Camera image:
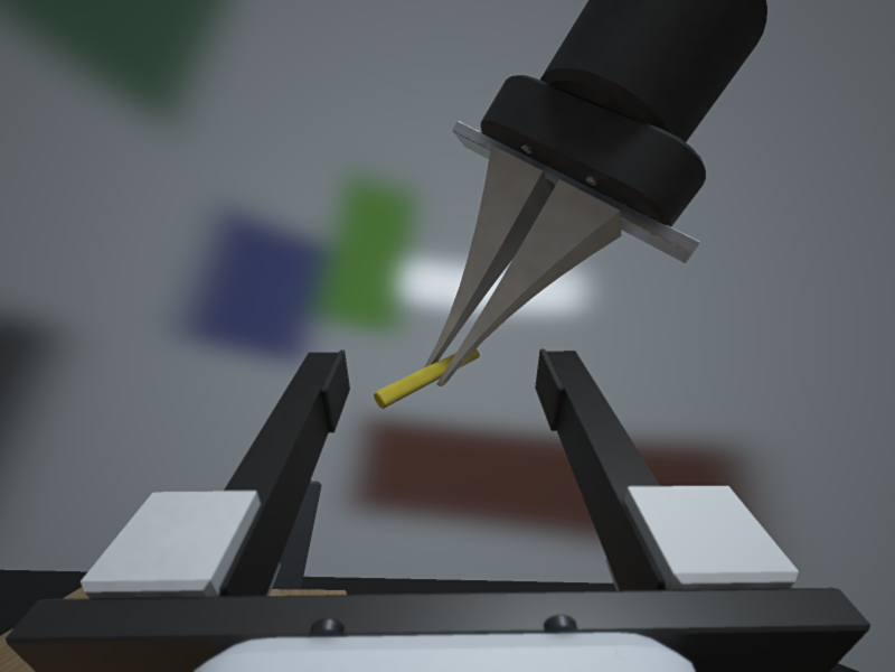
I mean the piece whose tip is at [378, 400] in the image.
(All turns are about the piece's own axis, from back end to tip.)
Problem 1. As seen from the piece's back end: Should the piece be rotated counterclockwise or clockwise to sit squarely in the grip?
clockwise

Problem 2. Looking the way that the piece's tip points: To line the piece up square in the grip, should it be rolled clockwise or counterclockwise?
clockwise

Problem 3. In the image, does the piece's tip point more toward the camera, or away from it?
toward
